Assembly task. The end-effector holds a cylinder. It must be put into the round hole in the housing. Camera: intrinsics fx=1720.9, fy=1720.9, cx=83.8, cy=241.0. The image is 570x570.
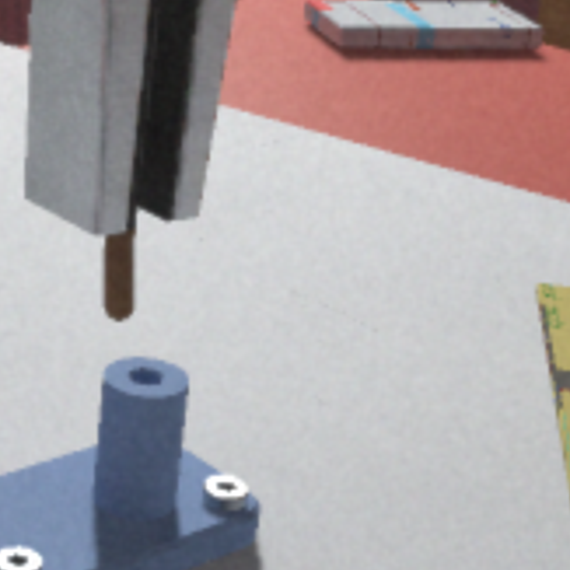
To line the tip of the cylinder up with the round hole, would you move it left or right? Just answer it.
Right

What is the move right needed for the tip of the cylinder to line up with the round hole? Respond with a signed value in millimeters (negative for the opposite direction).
4.5

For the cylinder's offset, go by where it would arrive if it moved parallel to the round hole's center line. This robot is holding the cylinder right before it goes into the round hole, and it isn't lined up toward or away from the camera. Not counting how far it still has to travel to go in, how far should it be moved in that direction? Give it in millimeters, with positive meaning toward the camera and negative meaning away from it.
-3.4 mm

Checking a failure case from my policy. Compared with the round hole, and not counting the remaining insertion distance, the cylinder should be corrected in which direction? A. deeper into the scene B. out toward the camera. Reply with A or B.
A

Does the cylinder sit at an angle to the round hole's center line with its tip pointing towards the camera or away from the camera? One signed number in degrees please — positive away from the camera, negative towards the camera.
4

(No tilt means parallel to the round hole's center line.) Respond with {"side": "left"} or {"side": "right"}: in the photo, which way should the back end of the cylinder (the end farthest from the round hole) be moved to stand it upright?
{"side": "right"}

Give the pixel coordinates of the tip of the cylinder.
(119, 319)

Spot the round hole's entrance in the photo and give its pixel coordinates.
(146, 376)

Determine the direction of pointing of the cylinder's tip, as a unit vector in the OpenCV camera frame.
[0.00, 0.90, 0.44]

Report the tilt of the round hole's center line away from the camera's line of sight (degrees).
63

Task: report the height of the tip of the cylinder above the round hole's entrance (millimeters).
10.0

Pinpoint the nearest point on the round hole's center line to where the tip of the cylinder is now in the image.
(152, 311)

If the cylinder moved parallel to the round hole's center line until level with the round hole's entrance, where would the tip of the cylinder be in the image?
(113, 384)
